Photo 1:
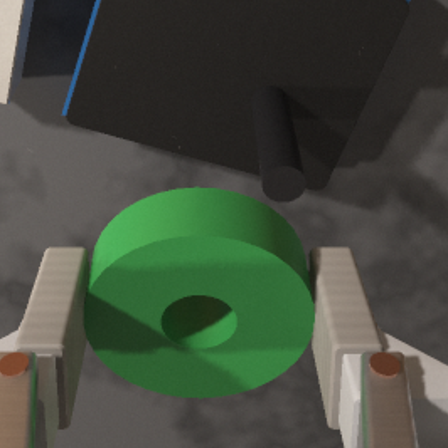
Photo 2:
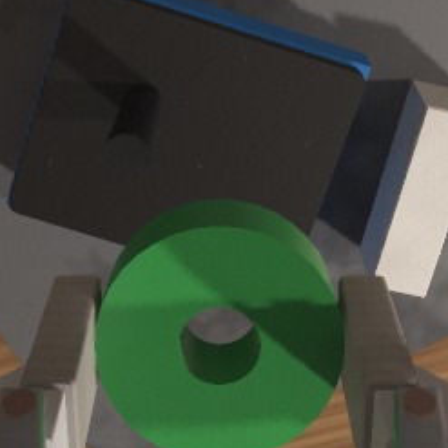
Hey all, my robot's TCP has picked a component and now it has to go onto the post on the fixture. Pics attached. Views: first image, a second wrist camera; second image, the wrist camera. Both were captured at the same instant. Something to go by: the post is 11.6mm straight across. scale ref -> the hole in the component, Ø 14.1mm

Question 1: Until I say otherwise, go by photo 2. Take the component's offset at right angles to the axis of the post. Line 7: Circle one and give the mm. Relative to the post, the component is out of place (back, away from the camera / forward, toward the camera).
Back, away from the camera, 9.1 mm

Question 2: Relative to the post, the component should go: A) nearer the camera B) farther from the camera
A

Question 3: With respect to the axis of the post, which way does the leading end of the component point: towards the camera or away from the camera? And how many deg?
Away, 3 deg

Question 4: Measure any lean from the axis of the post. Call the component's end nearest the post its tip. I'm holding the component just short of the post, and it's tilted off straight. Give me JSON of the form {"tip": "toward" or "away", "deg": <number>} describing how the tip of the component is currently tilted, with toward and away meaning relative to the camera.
{"tip": "away", "deg": 3}

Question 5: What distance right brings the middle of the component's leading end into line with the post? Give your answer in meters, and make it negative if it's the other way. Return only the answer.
-0.0238

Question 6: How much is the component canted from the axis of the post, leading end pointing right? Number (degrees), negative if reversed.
0

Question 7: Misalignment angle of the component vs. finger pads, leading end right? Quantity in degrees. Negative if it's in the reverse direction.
0

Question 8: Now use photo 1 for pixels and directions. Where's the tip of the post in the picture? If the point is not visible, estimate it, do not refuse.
[284, 184]

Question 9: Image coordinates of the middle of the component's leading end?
[198, 269]

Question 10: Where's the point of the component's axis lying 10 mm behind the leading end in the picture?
[198, 311]

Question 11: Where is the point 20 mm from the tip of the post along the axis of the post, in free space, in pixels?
[293, 238]

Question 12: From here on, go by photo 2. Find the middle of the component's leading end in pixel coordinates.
[219, 308]

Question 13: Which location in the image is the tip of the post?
[126, 157]

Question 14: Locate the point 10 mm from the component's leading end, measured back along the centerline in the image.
[219, 338]

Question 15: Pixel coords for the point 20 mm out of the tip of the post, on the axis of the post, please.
[114, 193]

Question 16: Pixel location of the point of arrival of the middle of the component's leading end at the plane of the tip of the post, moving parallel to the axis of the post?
[219, 205]

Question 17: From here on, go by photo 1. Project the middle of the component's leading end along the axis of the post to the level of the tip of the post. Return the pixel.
[198, 144]
